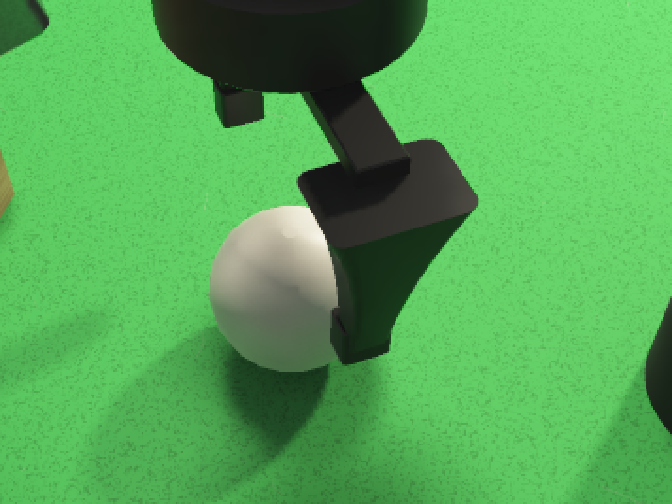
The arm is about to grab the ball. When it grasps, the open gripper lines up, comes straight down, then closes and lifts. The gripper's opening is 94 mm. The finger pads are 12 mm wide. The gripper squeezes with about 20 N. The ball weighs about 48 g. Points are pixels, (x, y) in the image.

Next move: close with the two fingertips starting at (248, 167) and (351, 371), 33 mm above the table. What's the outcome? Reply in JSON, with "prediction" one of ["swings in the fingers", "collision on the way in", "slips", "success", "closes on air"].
{"prediction": "success"}
